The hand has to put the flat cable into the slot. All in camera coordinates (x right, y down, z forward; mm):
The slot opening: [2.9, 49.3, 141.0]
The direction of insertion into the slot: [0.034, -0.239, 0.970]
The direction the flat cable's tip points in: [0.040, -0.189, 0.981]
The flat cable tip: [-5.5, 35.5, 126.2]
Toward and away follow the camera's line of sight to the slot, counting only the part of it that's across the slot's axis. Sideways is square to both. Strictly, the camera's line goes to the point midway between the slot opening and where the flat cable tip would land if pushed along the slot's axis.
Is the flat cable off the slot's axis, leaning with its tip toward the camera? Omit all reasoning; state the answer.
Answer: no

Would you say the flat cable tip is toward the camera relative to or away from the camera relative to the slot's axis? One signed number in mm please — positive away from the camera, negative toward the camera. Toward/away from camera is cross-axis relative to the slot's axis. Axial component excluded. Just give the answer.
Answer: -16.3

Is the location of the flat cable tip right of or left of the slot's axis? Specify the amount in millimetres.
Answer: 9.2 mm left

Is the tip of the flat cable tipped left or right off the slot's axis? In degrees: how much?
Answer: 1° right
